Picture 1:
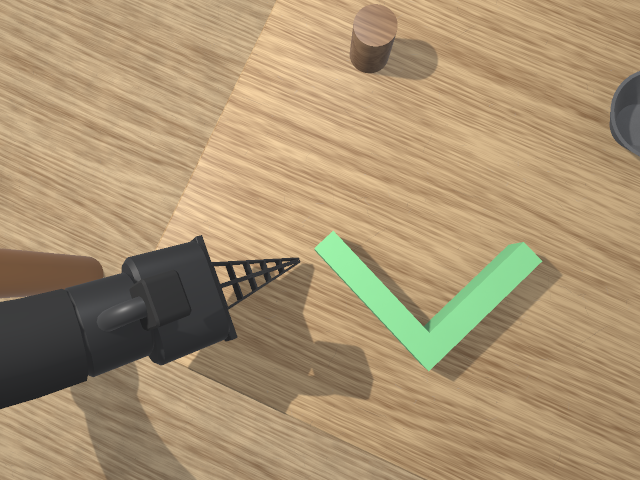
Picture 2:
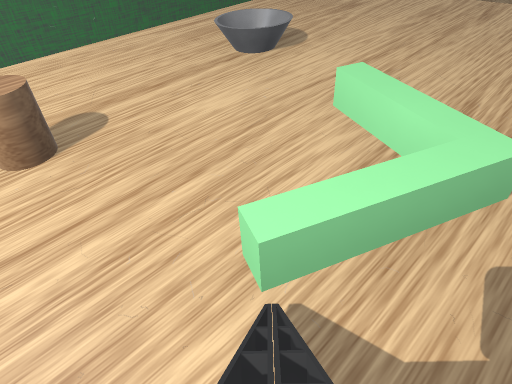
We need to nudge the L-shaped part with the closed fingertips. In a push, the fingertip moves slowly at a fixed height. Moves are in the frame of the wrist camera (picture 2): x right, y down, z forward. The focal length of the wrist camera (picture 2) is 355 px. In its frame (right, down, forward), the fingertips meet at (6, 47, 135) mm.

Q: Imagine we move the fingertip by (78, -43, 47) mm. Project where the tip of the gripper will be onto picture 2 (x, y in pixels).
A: (420, 198)

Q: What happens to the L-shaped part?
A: It slides along with almost no turn.

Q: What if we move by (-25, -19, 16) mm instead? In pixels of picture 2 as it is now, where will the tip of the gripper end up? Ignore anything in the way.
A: (211, 256)

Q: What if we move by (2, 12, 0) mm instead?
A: (276, 345)

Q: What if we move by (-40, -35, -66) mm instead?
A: (85, 248)
